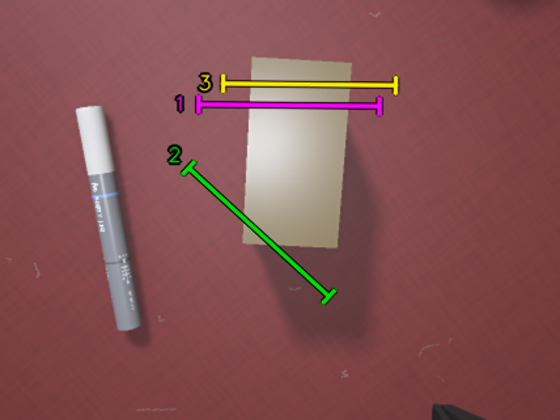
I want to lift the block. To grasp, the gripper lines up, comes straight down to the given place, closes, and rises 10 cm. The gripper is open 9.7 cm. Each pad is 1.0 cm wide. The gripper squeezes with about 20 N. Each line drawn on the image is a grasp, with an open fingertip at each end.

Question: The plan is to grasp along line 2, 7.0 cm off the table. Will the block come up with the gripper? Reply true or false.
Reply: false
